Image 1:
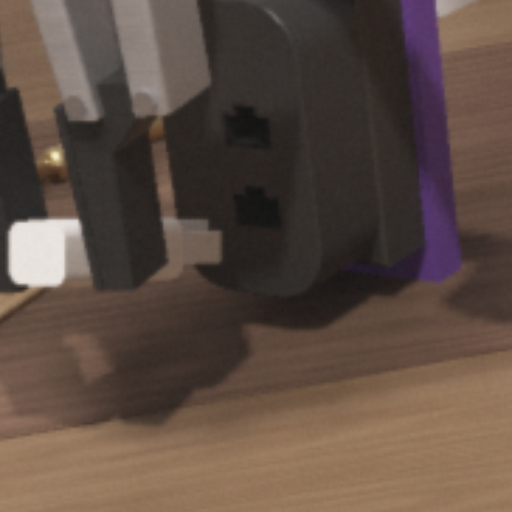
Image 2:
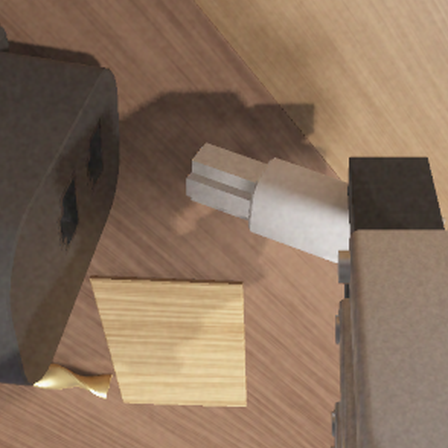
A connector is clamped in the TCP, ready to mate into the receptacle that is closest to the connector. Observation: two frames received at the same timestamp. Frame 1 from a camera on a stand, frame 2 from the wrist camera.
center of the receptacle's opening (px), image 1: [257, 211]
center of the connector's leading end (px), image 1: [199, 245]
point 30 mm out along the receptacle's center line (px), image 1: [176, 260]
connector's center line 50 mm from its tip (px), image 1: [48, 253]
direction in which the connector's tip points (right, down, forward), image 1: [0.58, -0.16, 0.80]
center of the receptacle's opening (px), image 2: [96, 156]
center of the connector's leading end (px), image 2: [197, 171]
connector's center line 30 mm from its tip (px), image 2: [325, 217]
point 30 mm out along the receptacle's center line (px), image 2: [235, 176]
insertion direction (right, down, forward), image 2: [-0.98, -0.13, -0.12]
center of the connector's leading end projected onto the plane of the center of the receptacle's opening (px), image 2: [95, 157]
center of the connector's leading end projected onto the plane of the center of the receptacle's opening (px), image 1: [257, 210]
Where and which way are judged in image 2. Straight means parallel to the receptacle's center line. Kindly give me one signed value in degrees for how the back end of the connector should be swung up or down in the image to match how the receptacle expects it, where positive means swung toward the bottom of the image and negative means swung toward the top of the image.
-11°
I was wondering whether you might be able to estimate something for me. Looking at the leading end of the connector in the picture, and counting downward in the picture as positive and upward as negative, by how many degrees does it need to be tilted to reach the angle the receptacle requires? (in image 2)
+11°
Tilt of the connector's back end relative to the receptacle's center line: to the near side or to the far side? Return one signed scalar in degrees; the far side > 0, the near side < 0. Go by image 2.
-15
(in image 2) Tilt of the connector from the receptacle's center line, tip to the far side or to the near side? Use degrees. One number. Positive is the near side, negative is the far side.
-15
